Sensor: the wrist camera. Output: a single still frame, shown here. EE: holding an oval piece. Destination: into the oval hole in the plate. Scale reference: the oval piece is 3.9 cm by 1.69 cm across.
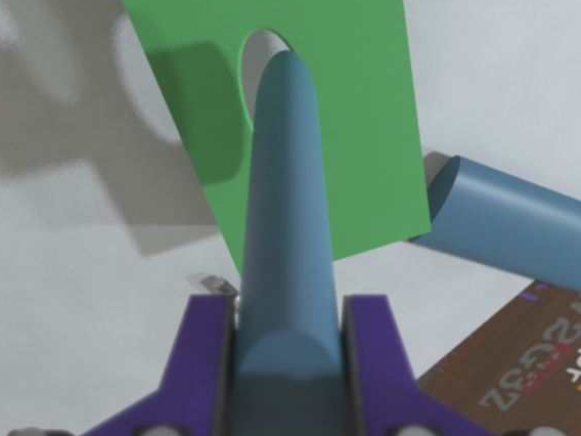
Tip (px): (286, 128)
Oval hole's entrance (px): (278, 105)
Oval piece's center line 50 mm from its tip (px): (287, 239)
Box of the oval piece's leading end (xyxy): [254, 52, 317, 191]
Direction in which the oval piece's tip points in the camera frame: [-0.01, -0.71, 0.70]
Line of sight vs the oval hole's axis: 21°
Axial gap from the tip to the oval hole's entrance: 17 mm
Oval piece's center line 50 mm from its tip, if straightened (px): (317, 226)
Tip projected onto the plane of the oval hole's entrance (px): (278, 105)
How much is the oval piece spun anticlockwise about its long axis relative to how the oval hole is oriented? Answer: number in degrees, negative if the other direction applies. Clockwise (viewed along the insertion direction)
-16
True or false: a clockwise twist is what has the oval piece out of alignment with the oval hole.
True
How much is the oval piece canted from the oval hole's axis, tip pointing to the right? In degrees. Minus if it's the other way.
8
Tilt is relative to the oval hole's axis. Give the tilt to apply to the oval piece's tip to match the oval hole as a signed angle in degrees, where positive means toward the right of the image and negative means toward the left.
-8°
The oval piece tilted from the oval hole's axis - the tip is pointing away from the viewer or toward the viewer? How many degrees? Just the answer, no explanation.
Toward, 1°
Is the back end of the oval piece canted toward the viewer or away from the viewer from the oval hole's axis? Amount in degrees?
Away, 1°
